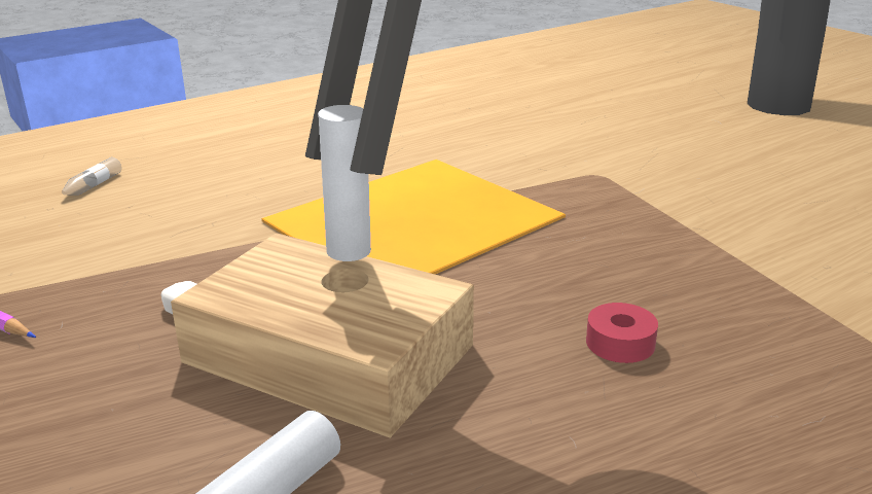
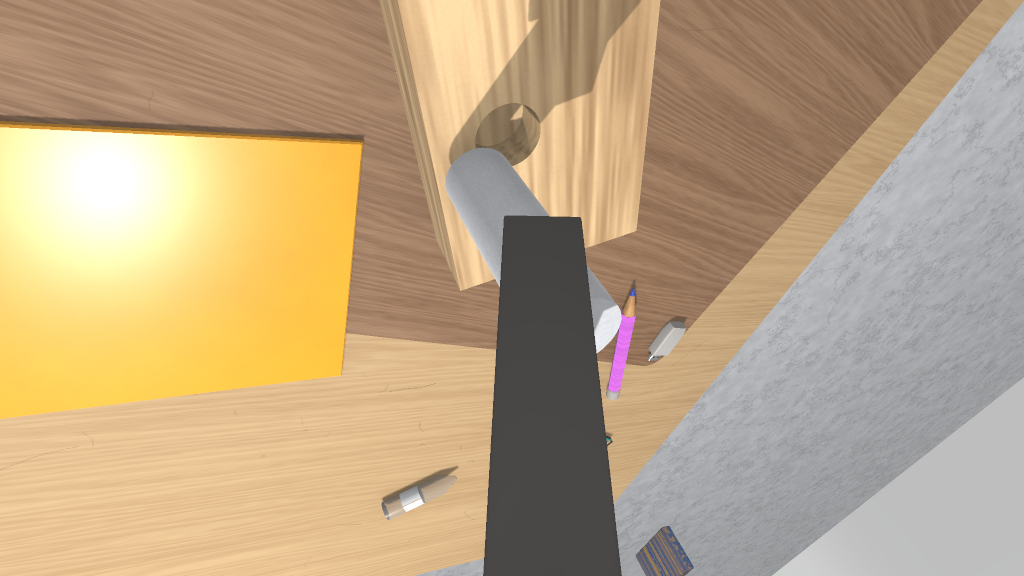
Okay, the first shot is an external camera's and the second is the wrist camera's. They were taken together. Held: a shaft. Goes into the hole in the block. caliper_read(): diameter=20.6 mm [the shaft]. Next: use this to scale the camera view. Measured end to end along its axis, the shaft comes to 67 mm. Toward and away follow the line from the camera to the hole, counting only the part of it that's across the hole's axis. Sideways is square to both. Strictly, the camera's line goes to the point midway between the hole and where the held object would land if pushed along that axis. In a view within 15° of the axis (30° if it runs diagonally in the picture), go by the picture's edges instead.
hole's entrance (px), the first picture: (345, 280)
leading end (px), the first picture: (348, 250)
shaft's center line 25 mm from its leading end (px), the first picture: (346, 201)
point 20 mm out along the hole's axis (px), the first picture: (342, 241)
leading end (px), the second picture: (478, 179)
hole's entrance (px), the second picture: (508, 136)
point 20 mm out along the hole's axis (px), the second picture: (534, 170)
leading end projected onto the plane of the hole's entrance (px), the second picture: (470, 166)
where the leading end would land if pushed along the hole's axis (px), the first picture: (349, 264)

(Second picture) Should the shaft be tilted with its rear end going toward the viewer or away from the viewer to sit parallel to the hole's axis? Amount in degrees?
1.0° away

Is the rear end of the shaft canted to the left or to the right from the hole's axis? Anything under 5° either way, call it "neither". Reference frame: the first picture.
neither
